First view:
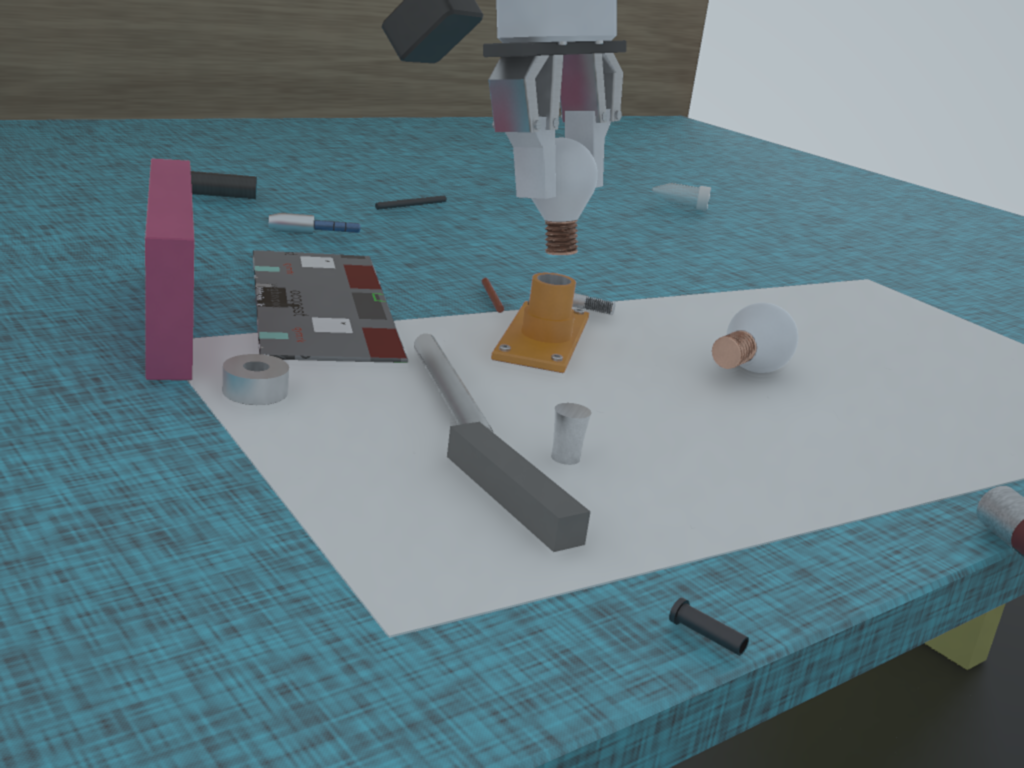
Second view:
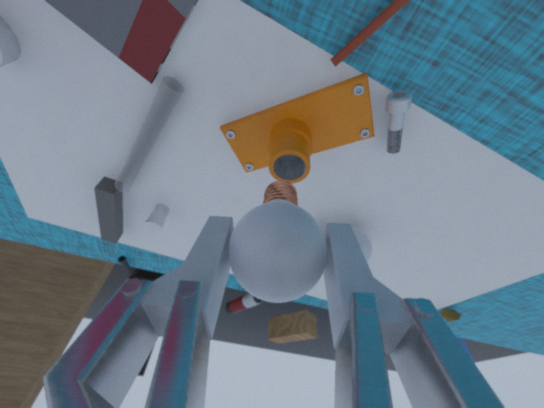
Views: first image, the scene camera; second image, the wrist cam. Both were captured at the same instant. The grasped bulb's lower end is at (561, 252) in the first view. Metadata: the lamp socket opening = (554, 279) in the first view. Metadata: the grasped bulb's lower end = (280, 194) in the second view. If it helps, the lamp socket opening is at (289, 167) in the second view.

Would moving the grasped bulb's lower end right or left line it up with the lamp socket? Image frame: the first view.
Left
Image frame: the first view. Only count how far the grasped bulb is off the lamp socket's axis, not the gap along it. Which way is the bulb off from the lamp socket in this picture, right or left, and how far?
Right, 1.8 mm
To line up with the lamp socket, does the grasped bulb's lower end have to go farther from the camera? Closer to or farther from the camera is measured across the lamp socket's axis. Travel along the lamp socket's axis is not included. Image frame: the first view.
Yes
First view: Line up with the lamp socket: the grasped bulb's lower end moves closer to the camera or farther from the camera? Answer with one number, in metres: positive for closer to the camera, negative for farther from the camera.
-0.0053
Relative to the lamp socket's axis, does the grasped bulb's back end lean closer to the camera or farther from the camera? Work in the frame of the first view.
Farther
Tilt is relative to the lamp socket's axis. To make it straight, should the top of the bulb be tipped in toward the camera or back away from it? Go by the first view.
It should be tipped 6 degrees in toward the camera.
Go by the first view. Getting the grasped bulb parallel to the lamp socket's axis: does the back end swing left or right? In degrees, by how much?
9 degrees right
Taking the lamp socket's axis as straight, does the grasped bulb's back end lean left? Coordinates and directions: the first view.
Yes
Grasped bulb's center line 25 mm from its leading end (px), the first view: (560, 202)
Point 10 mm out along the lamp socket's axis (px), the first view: (556, 261)
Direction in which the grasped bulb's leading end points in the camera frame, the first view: [0.03, 0.96, 0.29]
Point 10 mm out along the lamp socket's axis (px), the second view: (288, 180)
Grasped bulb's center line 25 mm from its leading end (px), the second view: (279, 226)
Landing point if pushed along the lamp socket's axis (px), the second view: (282, 173)
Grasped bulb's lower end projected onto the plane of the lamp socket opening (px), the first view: (557, 283)
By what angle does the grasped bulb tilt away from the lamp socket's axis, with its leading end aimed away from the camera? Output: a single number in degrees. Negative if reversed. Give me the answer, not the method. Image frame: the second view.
10
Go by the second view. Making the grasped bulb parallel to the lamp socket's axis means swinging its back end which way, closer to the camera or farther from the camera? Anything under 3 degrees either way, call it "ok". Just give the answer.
Farther
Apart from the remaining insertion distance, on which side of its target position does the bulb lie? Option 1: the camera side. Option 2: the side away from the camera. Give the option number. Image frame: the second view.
2
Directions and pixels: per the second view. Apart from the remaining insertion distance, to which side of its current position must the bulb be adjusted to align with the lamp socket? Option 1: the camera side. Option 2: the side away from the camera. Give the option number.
1
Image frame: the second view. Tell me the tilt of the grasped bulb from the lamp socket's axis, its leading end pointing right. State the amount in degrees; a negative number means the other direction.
-1
